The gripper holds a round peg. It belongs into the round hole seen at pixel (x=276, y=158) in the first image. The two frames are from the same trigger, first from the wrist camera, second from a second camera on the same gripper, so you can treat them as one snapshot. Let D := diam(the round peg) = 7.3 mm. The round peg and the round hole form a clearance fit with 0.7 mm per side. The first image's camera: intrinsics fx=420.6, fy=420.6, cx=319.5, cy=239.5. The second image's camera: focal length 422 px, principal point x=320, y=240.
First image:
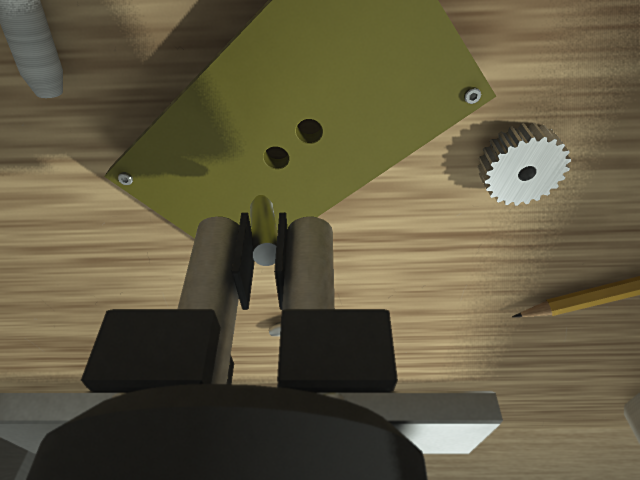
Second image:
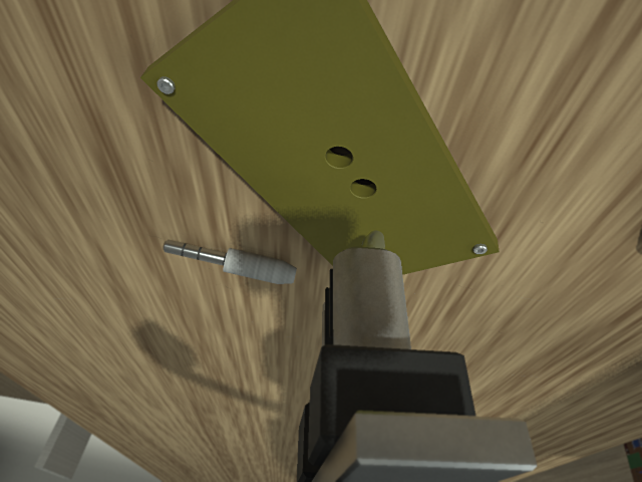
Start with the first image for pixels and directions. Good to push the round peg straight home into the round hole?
No. Tilt the round peg's tail end 7° to the left and 13° further from the camera, pivoting on its tip. Shift the round peg 2.8 mm to the right and 7.3 mm nearer to the camera. Then guide it straight in.
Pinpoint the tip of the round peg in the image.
x=261, y=201
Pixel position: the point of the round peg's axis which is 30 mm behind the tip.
x=266, y=250
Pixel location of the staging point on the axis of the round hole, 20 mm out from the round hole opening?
x=271, y=192
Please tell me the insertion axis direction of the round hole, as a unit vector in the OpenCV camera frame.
[0.00, -0.68, 0.73]
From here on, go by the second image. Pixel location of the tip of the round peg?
x=376, y=236
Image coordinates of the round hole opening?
x=363, y=188
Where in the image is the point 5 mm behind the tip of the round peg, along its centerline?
x=373, y=246
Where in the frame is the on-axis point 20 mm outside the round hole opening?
x=358, y=234
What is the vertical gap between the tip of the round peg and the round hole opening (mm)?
16.1 mm
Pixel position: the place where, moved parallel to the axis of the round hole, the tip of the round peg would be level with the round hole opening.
x=379, y=200
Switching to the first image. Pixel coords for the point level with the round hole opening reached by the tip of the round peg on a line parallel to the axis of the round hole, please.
x=265, y=174
